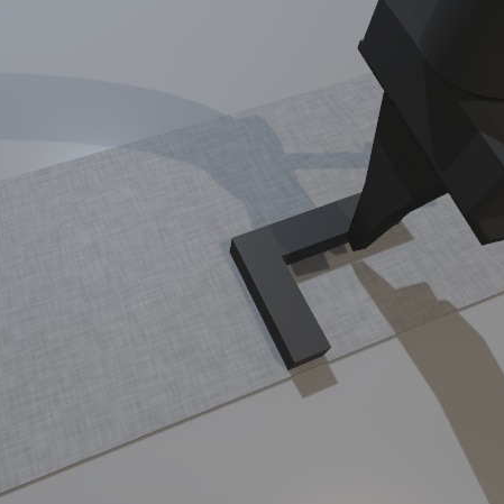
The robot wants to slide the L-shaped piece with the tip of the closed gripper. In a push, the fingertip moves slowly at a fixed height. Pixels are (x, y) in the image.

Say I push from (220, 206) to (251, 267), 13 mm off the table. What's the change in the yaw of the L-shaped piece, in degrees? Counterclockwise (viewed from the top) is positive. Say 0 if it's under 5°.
18

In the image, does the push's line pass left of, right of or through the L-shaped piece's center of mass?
Left of it

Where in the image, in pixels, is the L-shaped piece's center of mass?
(307, 257)

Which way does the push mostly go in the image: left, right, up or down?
down
